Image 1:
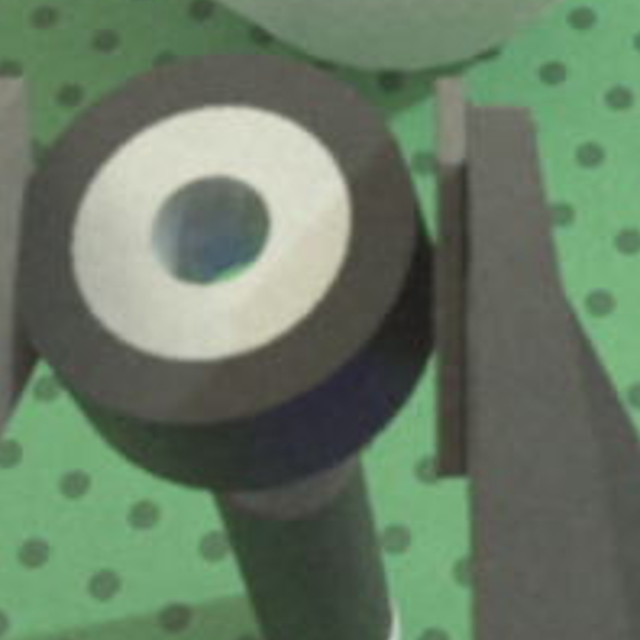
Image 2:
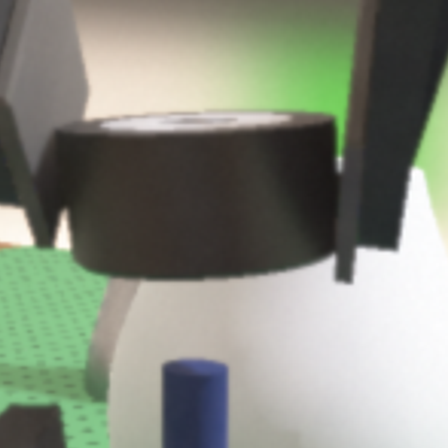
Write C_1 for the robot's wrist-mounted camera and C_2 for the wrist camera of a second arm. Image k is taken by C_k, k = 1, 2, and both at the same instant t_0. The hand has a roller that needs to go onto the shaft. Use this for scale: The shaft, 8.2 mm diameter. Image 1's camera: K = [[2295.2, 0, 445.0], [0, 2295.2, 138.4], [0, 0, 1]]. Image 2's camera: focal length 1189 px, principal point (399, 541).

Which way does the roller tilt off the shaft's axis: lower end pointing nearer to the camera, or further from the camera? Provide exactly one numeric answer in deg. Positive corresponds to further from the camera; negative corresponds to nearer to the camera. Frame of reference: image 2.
1
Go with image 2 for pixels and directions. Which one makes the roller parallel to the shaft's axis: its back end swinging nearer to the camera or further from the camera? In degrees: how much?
1° further
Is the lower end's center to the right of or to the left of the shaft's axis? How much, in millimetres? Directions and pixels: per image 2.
1.7 mm right
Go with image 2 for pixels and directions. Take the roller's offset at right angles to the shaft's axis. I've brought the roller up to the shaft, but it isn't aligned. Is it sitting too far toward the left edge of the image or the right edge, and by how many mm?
The right edge, 1.7 mm
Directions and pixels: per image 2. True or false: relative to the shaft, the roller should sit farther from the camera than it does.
True
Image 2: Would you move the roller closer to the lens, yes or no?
No
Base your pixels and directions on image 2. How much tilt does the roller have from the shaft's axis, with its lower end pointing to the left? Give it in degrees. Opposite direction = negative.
-5
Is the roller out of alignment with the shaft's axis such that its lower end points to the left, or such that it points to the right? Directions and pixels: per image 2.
right
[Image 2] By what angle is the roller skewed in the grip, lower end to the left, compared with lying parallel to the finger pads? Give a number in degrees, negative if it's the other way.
-8
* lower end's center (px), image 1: (253, 313)
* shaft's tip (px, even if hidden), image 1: (248, 336)
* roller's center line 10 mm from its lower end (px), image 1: (224, 257)
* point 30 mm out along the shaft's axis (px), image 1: (197, 156)
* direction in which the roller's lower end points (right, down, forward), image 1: [0.14, 0.49, 0.86]
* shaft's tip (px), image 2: (195, 366)
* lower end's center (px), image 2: (209, 255)
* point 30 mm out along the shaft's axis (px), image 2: (194, 108)
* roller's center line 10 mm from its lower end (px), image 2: (201, 164)
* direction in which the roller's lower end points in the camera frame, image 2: [0.03, 0.91, 0.41]
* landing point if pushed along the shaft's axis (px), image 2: (209, 378)
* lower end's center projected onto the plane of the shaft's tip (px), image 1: (274, 392)
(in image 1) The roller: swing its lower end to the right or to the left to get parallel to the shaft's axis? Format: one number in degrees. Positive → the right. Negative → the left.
-5
